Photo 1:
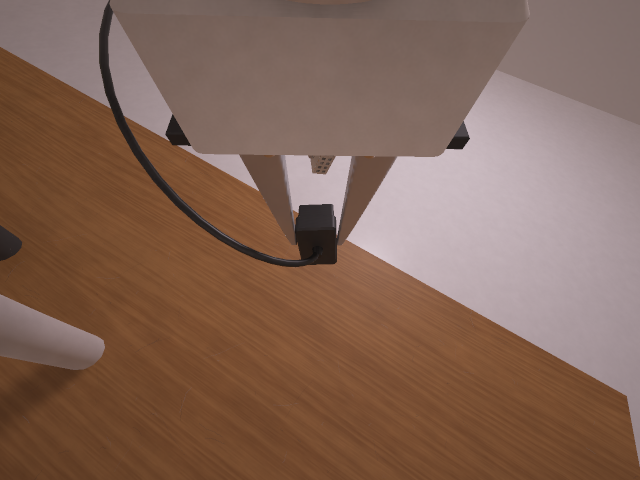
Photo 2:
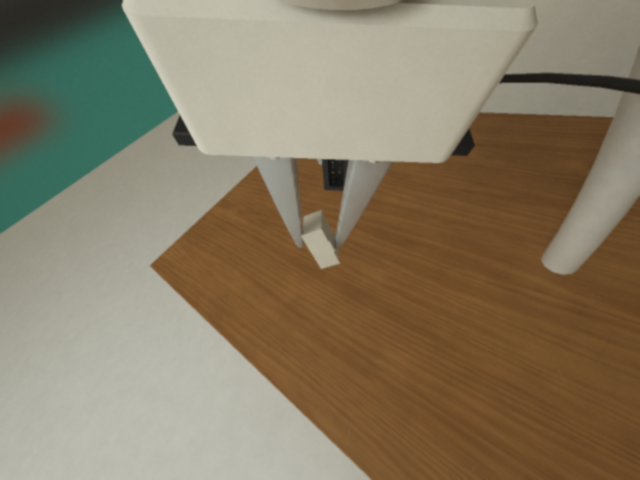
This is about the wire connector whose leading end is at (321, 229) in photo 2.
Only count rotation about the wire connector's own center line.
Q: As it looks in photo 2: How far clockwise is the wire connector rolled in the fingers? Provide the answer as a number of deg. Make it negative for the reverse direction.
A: -25
